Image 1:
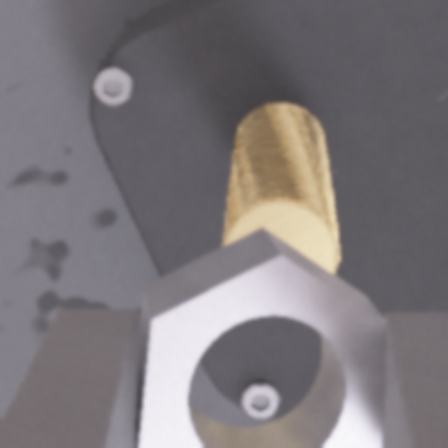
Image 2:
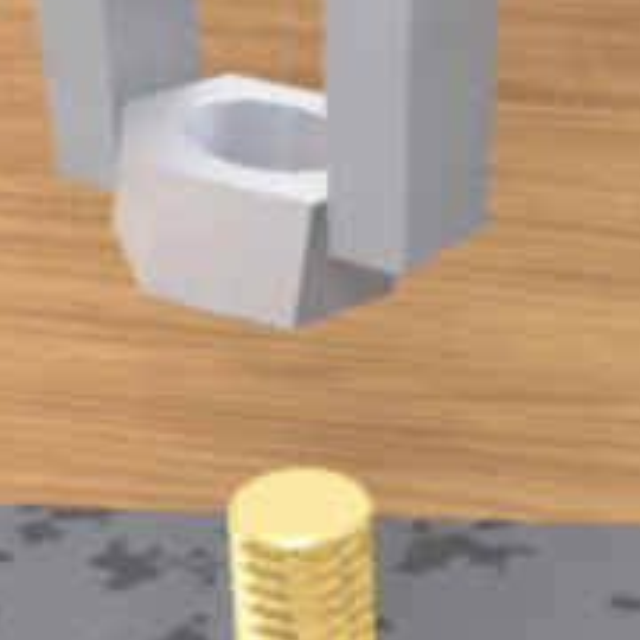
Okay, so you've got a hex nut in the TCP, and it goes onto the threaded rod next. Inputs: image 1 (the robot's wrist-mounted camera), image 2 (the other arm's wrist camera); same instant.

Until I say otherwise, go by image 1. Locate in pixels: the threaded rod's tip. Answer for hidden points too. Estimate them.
(280, 256)
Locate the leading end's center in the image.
(249, 354)
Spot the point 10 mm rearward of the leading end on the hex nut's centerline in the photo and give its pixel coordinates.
(267, 394)
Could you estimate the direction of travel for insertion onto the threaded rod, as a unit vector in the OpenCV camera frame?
[-0.05, -0.10, 0.99]
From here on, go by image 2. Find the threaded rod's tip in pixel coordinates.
(299, 503)
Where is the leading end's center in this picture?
(251, 261)
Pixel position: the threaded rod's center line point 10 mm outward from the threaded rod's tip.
(294, 394)
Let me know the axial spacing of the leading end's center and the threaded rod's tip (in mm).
21.1
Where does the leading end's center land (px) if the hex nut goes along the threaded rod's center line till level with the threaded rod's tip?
(264, 499)
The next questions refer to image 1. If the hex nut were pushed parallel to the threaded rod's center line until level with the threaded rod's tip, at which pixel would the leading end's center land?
(253, 267)
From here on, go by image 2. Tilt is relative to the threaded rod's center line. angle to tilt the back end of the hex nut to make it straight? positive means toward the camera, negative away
-1.5°
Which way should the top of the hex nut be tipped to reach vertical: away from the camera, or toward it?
away
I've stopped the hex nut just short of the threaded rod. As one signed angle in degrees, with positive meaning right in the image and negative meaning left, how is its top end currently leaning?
10.4°
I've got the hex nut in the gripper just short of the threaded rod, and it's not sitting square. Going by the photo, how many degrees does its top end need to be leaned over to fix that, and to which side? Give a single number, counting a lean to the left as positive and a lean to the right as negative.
10.4°
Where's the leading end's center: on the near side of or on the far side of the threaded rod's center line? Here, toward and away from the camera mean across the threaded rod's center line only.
far side
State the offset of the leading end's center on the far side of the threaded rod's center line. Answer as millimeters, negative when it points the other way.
+0.9
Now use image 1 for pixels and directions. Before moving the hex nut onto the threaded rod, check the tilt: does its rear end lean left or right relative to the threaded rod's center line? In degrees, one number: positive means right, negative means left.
+8.9
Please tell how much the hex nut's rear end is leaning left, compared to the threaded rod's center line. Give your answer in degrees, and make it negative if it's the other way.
-8.9
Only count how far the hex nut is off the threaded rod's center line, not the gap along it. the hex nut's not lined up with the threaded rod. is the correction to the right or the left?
to the right
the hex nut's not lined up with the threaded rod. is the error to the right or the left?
to the left
